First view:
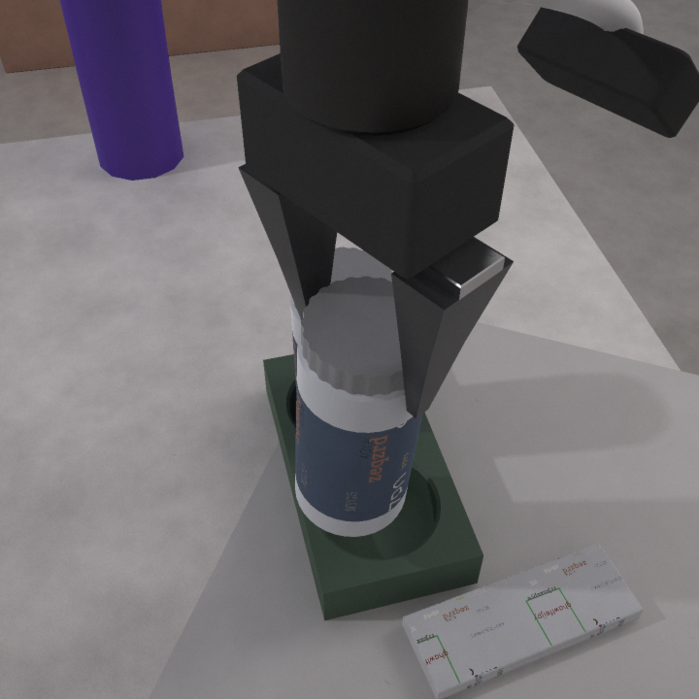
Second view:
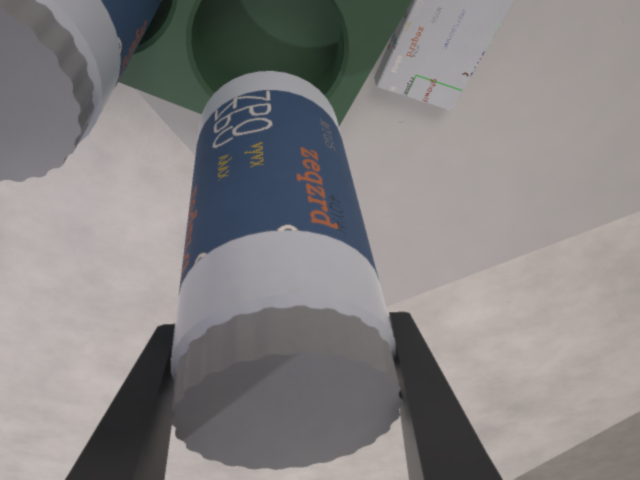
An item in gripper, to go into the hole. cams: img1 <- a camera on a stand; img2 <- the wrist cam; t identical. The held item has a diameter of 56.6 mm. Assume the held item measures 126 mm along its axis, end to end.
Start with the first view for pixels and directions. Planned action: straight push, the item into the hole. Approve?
Not yet. Tilt the item's back end 3.2° to the left and 2.8° away from the viewer, pivoting on its leading end. Shift the item 14.5 mm to the right and 13.9 mm away from the viewer. Then guide it straight in.
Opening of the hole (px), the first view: [377, 503]
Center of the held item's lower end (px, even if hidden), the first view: [350, 488]
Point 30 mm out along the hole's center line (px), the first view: [378, 472]
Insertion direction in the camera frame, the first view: [0.00, 0.68, 0.73]
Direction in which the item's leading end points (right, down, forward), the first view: [-0.06, 0.64, 0.76]
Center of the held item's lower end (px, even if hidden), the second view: [269, 134]
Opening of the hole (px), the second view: [268, 51]
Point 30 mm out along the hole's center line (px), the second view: [265, 83]
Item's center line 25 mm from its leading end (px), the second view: [271, 169]
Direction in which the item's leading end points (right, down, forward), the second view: [-0.11, -0.68, 0.72]
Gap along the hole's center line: 34.6 mm
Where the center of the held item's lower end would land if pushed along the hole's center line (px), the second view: [272, 94]
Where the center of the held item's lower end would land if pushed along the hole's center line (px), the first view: [350, 524]
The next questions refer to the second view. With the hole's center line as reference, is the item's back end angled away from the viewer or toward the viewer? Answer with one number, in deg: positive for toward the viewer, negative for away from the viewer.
1.0
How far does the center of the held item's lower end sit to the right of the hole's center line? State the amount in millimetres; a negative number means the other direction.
3.2
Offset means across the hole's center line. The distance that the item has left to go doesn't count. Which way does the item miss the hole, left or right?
right
